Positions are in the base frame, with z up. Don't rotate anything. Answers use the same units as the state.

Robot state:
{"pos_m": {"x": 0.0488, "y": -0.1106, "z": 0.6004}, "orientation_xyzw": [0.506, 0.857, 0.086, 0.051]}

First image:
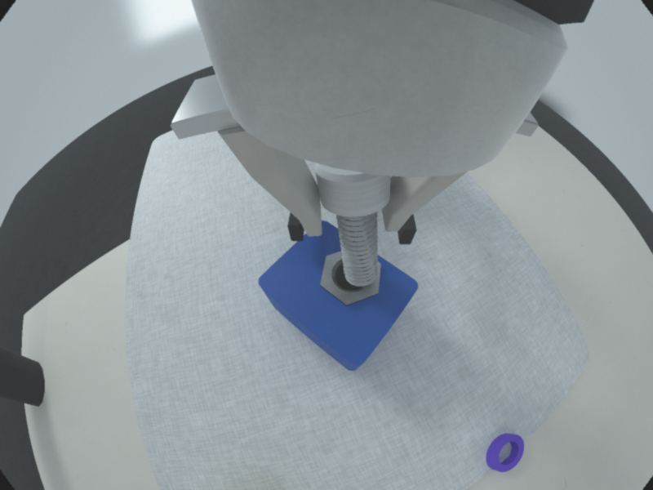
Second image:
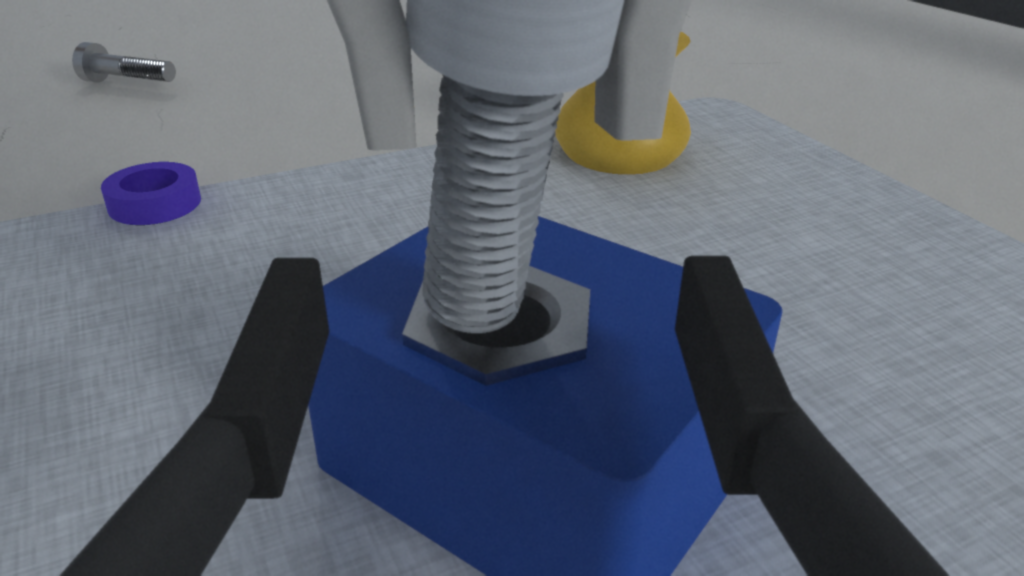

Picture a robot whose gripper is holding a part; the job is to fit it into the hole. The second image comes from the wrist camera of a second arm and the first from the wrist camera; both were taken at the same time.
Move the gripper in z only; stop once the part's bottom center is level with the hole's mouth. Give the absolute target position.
{"x": 0.0488, "y": -0.1106, "z": 0.5981}
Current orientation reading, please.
[0.506, 0.857, 0.086, 0.051]
